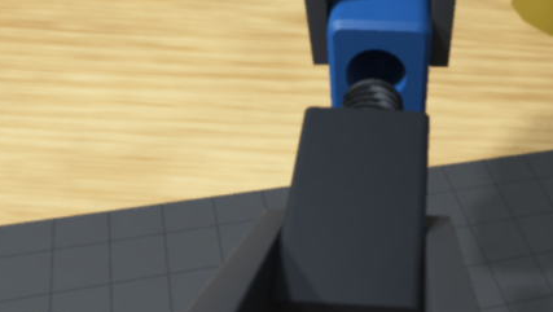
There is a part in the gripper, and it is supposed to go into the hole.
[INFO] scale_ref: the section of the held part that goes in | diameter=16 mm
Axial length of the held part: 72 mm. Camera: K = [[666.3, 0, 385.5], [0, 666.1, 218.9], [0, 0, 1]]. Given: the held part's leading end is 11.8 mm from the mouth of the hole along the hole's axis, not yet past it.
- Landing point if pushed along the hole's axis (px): [375, 76]

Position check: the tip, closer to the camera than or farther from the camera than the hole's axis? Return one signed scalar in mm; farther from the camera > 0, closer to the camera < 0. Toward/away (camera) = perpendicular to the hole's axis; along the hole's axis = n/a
+0.2
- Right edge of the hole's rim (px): [406, 78]
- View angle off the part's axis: 38 deg
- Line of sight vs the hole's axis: 34 deg
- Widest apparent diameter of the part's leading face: 57 px
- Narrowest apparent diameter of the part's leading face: 45 px

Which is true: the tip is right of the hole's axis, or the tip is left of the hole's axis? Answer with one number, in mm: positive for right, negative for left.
-0.1
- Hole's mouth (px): [376, 75]
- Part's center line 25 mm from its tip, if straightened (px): [367, 168]

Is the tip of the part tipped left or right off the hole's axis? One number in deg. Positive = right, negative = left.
+1
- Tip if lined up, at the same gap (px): [373, 102]
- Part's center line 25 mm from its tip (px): [365, 169]
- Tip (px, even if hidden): [373, 103]

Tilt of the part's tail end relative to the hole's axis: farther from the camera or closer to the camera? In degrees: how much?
1 deg farther
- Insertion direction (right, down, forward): [0.04, -0.72, 0.69]
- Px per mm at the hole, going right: 3.7
